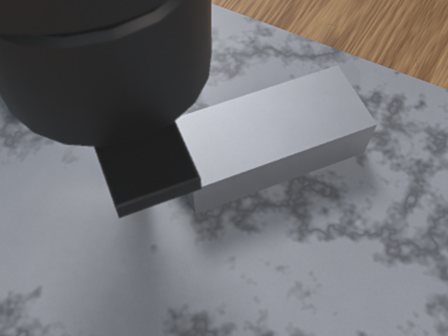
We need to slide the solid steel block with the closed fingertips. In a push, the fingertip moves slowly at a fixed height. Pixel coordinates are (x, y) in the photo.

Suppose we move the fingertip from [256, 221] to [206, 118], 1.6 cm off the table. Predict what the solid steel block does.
It slides, and turns clockwise by about 45° (seen from above).
